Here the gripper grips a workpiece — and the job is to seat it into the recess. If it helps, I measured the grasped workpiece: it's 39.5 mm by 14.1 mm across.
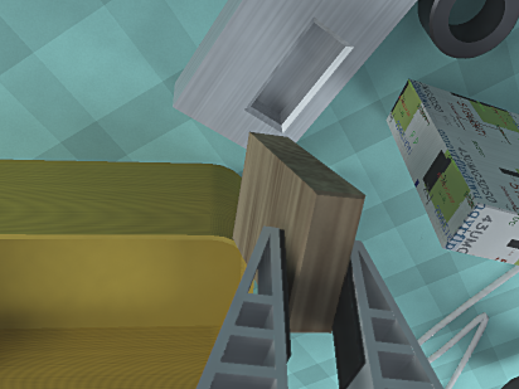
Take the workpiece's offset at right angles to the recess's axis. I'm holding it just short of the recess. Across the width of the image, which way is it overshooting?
To the left.
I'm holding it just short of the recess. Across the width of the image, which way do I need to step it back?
To the right.
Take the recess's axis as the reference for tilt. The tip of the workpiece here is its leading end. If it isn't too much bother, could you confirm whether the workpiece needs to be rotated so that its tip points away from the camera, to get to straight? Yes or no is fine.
No
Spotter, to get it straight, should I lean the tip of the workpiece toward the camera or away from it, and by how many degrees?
Toward the camera, 17°
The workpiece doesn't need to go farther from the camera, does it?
No, it doesn't.
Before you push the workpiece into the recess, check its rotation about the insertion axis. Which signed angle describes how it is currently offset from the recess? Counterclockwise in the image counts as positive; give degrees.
+23°
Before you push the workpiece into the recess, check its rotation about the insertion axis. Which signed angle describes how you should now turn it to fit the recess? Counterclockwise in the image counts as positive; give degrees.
-23°
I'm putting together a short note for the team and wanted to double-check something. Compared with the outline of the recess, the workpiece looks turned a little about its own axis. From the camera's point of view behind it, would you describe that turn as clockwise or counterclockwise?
Counterclockwise
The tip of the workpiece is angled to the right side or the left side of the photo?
It is angled to the left side.
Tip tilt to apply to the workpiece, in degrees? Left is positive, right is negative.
-14°
